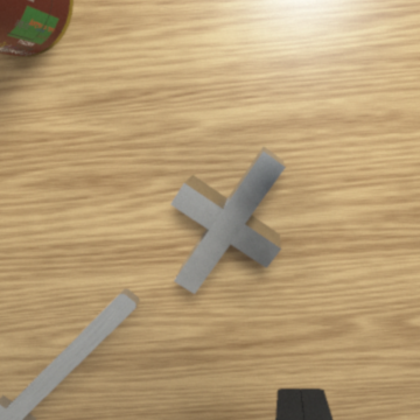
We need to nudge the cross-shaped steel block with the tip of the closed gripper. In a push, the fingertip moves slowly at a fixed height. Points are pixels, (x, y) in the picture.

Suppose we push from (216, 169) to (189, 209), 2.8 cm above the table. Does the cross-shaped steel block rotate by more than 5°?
Yes.
